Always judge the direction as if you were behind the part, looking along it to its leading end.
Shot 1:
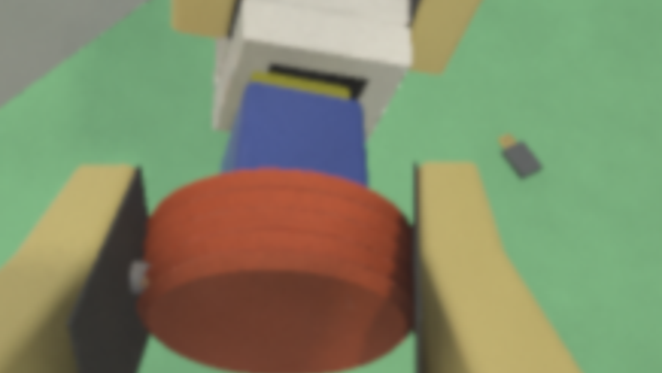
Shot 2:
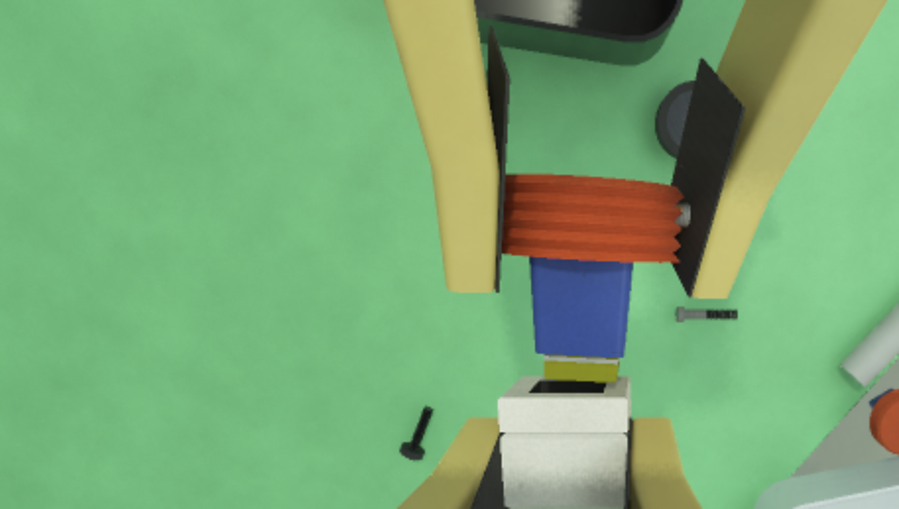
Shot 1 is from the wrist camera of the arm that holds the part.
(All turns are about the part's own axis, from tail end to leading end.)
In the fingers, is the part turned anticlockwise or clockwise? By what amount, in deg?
18° clockwise
